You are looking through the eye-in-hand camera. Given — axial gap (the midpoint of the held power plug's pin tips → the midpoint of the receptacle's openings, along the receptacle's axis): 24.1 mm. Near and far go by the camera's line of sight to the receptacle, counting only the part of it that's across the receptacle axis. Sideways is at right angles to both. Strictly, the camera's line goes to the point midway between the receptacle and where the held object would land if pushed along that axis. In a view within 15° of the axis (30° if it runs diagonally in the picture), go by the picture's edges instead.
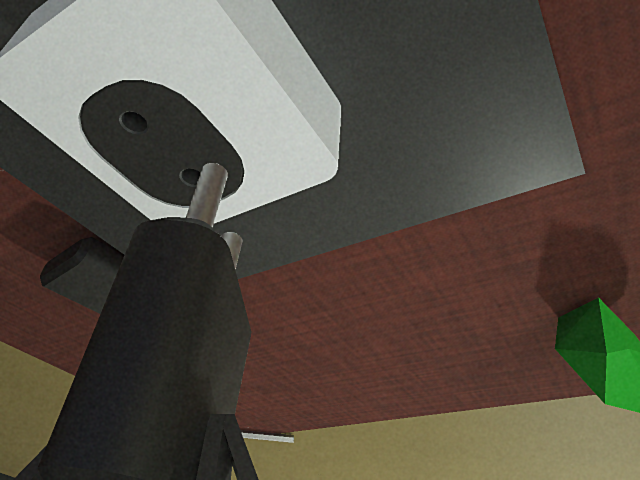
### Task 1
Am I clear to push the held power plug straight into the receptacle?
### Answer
No. Swing the held power plug's tail end 2° toward the viewer, pivoting on its tip. Twist it 30° anticlockwise, as seen from its tail end. Move the held power plug 15 mm to the left and 16 mm away from the viewer. Then guide it straight in.
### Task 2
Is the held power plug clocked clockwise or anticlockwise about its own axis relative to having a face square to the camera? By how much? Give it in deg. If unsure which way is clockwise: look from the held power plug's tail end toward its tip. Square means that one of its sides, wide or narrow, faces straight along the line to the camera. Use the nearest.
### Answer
19° anticlockwise
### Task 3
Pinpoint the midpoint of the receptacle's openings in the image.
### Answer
(164, 152)
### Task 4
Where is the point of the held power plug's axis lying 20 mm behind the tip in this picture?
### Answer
(197, 300)
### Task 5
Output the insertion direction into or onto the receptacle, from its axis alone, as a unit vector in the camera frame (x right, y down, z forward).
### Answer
[0.07, -0.78, 0.62]
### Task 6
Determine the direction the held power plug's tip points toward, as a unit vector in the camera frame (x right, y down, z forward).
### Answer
[0.11, -0.80, 0.59]
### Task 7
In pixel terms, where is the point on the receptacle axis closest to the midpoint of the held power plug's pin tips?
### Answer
(134, 233)
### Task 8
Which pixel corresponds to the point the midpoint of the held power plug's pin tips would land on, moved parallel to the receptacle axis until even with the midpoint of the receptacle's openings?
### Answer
(244, 122)
